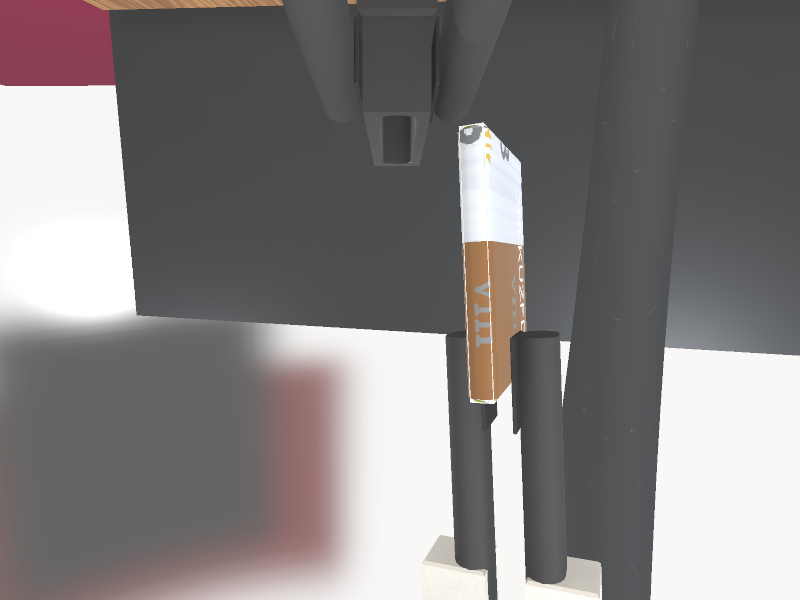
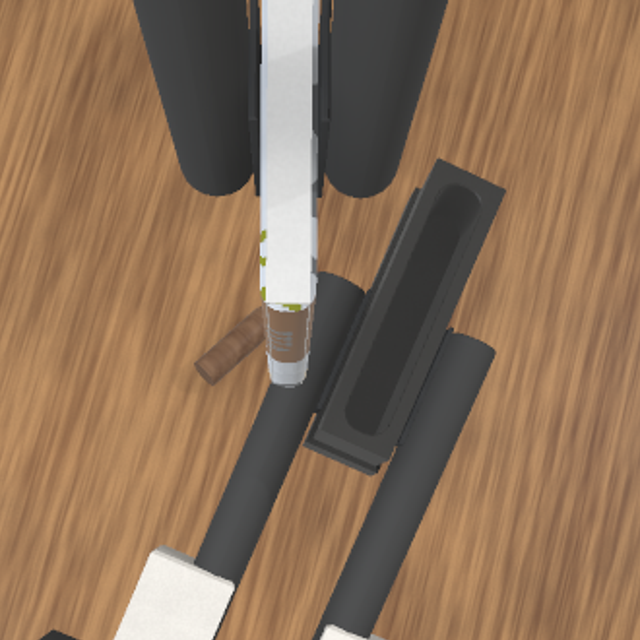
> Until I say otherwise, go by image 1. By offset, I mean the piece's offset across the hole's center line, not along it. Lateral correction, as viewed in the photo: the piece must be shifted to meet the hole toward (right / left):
Left

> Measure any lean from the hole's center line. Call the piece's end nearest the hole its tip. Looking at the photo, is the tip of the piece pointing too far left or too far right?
It's pointing too far left.
